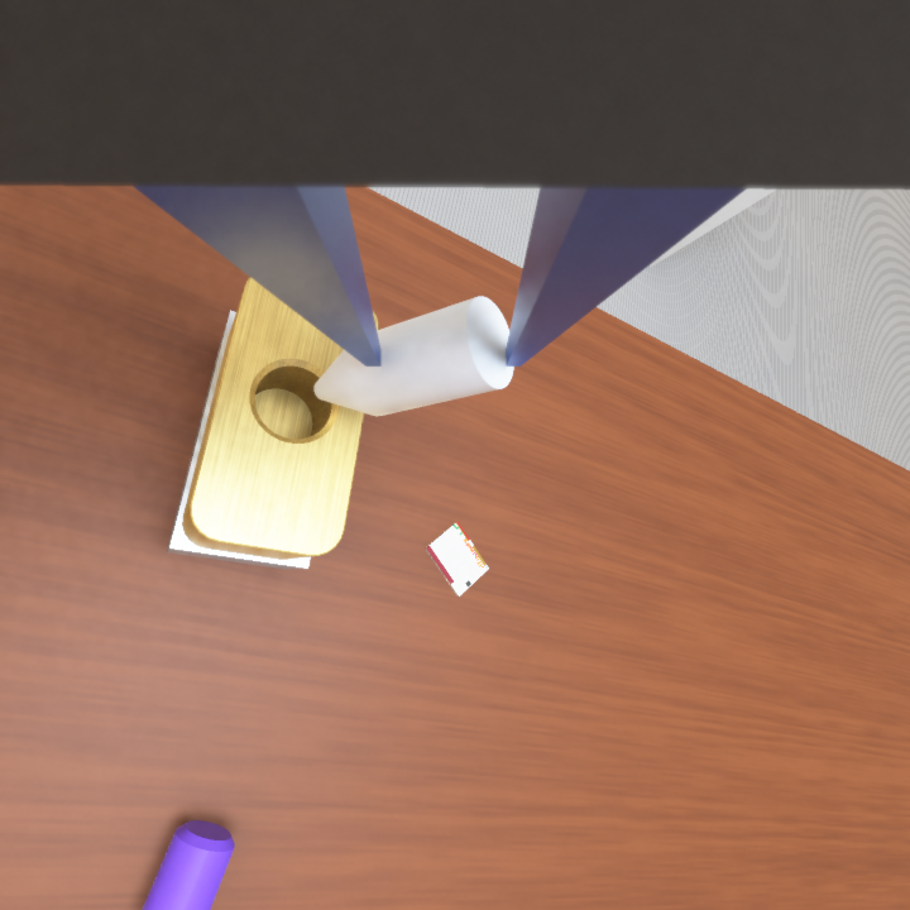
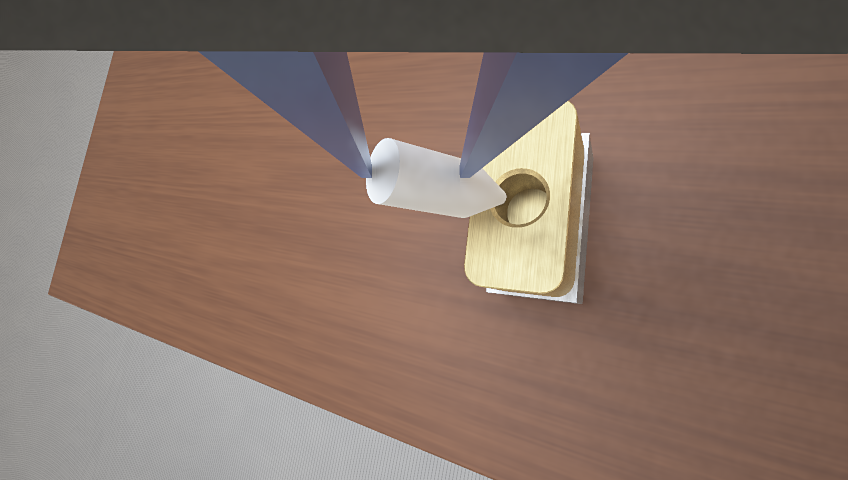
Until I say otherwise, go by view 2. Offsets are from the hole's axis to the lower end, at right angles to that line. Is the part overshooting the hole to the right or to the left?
left

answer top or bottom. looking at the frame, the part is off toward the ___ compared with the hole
bottom

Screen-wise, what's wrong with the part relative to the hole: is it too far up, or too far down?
It's too far down on the screen.

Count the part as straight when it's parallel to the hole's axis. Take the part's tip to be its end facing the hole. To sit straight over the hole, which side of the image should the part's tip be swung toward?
Left

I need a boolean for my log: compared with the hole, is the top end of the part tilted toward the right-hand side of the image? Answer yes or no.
no

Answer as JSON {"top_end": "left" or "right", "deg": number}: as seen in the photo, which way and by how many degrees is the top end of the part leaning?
{"top_end": "left", "deg": 28.0}
